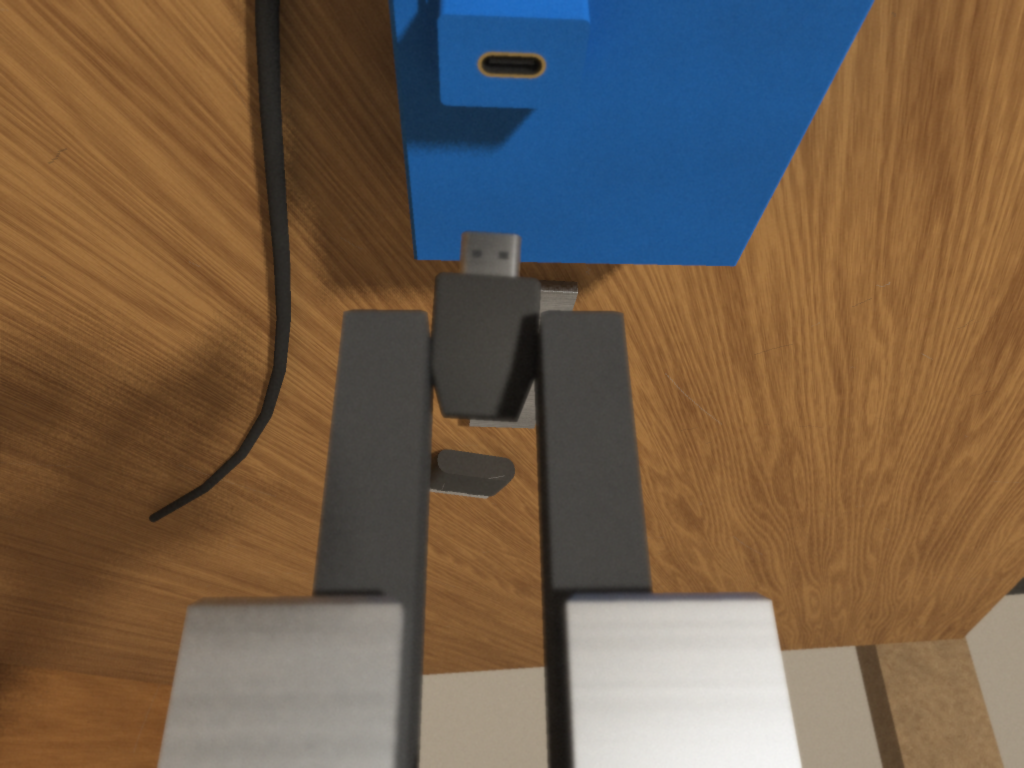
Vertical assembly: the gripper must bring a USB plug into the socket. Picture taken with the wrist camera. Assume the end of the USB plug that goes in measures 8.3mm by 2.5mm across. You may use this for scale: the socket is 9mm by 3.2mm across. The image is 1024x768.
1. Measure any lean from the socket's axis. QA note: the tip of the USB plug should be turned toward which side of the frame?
Left
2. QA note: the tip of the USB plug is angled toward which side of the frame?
Right
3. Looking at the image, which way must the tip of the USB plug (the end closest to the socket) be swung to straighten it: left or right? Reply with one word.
left
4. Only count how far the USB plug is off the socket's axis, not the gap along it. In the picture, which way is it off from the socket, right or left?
left
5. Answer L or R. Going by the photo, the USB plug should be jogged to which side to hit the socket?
R
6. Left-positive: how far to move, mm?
-3.2 mm
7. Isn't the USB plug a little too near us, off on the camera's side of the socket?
No
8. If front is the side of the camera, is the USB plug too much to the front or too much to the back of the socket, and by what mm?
Too much to the back, 6.4 mm.
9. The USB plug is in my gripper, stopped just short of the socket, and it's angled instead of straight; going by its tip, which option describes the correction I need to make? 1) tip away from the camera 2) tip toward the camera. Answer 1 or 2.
1
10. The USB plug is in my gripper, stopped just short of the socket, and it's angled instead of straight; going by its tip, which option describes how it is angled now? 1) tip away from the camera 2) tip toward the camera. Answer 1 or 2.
2
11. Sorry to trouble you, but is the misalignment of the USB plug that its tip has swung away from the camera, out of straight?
No
